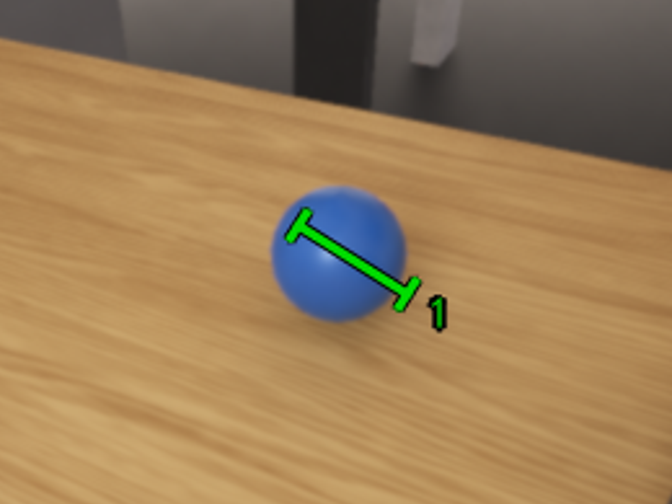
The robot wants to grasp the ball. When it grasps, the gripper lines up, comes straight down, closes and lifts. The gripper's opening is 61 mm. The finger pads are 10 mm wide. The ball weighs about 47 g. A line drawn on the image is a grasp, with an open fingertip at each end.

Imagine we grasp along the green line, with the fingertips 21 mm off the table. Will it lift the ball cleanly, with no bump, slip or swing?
Yes
